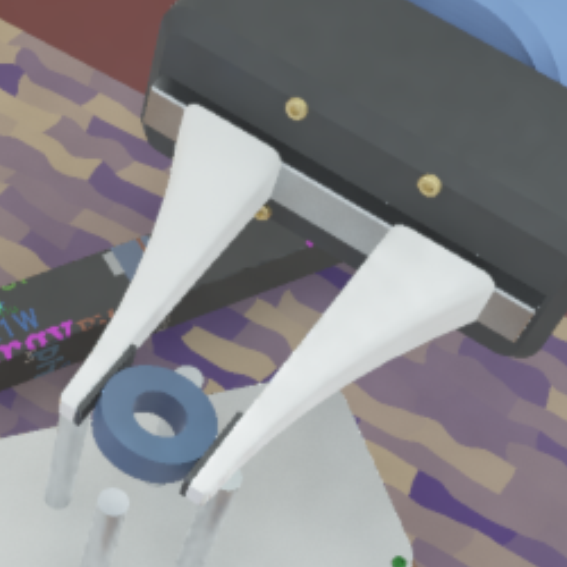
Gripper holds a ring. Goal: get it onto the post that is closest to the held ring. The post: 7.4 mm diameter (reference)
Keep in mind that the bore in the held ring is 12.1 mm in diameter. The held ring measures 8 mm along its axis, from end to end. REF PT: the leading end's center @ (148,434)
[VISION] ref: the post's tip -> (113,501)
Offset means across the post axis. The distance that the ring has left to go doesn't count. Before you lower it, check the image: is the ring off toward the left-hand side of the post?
No
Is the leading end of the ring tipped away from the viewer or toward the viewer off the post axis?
Toward
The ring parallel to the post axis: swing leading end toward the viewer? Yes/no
No
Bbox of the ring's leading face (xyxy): [90, 387, 205, 484]
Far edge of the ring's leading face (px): (159,391)
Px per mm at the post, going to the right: 4.3
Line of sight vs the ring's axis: 42 degrees
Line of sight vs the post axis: 29 degrees
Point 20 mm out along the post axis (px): (125,458)
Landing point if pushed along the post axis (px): (127,502)
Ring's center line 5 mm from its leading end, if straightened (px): (152,422)
